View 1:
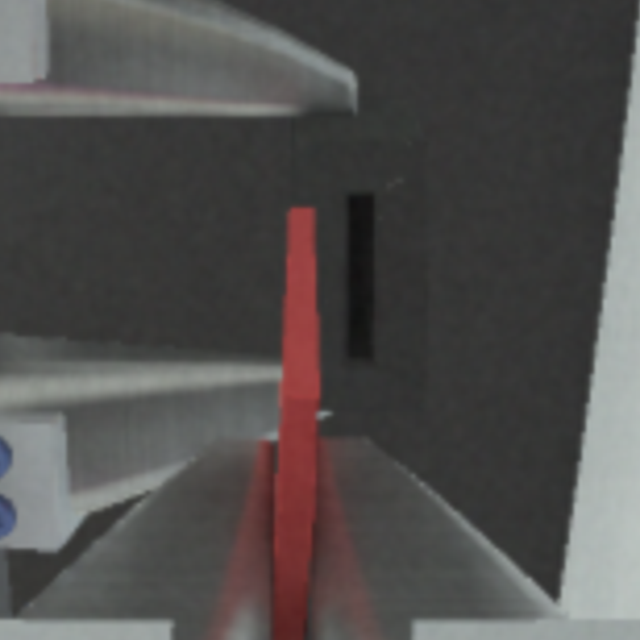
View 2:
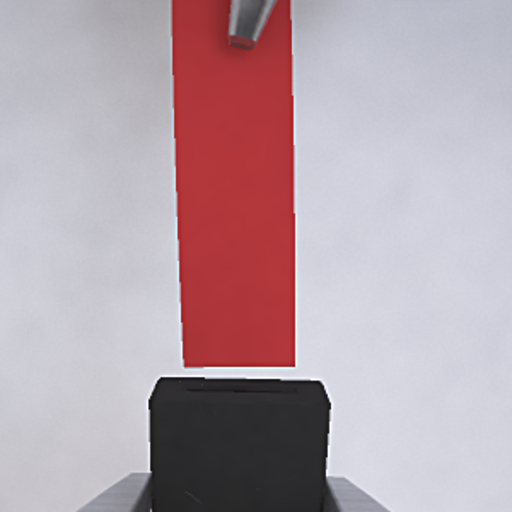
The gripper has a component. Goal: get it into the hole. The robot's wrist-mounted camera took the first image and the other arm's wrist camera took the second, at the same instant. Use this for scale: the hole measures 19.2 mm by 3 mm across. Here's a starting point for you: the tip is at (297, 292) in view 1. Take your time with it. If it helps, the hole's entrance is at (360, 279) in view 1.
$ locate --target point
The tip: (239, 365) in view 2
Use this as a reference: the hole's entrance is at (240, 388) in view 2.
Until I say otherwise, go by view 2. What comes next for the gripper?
Tilt the component's rear end 2° to the right, pivoting on its tip. Turn it 3° anticlockwise, as seen from its rear end. Shift the component 7.1 mm further from the camera. Then guide it straight in.
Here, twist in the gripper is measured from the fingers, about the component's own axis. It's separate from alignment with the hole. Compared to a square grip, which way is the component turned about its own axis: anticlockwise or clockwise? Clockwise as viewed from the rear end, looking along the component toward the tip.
Clockwise
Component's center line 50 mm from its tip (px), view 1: (295, 431)
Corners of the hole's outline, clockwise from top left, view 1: (347, 194), (374, 194), (373, 361), (347, 361)
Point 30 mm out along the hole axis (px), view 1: (373, 359)
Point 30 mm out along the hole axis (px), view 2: (243, 220)
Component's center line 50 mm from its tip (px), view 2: (232, 63)
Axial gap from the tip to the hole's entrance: 6.1 mm
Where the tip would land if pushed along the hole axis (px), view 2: (238, 400)
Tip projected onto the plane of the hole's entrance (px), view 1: (297, 278)
